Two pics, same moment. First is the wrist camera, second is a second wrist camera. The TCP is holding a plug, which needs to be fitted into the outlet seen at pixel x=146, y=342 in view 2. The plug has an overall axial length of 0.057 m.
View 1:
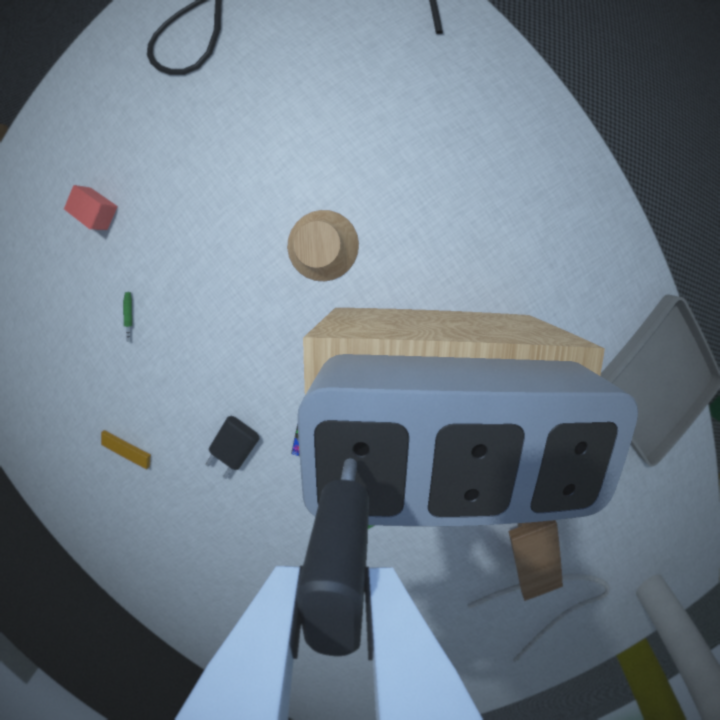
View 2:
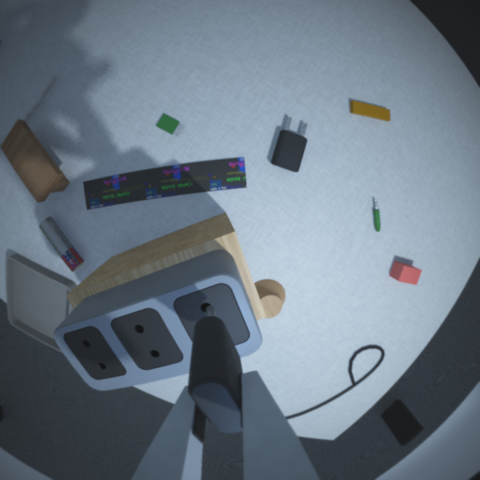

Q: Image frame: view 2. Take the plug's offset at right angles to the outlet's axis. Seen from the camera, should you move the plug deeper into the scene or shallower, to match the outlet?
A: Deeper
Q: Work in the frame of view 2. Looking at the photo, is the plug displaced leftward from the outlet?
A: No
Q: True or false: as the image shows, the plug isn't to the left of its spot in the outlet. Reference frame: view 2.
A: True
